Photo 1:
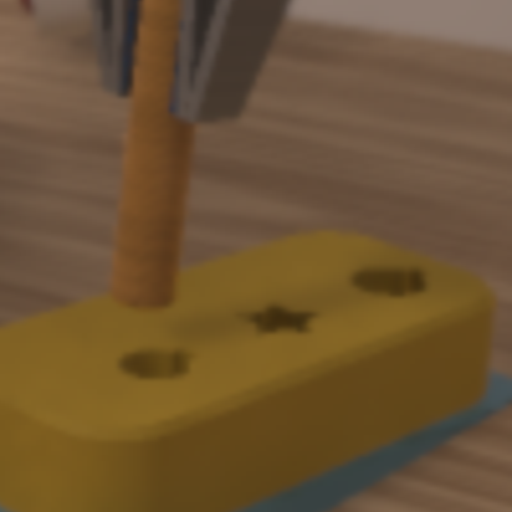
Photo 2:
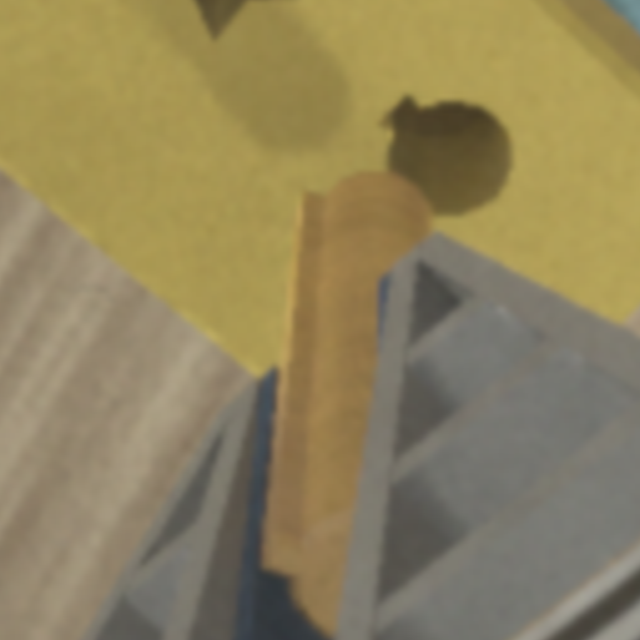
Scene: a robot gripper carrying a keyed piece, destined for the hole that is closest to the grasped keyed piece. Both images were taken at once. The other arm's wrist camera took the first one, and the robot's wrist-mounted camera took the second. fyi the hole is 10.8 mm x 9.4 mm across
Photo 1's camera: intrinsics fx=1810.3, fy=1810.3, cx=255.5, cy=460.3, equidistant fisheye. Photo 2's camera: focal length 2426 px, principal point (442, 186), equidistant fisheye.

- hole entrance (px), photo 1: (155, 364)
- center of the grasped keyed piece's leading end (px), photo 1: (142, 300)
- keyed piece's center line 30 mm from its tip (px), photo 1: (168, 72)
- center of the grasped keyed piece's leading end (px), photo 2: (374, 223)
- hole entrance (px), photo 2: (450, 159)
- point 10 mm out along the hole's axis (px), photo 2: (463, 216)
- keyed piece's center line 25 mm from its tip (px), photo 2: (372, 363)
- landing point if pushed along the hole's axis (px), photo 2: (369, 187)
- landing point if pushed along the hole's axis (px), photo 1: (141, 345)

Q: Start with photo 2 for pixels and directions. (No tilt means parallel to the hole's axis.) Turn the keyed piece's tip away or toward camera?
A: toward

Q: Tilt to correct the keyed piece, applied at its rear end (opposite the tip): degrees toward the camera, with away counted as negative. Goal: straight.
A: -6°

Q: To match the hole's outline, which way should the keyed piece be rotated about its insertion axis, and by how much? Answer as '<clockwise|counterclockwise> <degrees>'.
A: clockwise 26

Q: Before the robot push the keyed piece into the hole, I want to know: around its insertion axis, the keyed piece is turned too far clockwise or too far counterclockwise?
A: Too far counterclockwise

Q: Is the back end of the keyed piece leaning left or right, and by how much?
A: Left, 3°

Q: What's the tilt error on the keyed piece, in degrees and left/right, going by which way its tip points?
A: 3° right

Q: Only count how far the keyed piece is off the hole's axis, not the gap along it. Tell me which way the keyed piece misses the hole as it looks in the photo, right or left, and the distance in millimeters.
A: Left, 6 millimeters
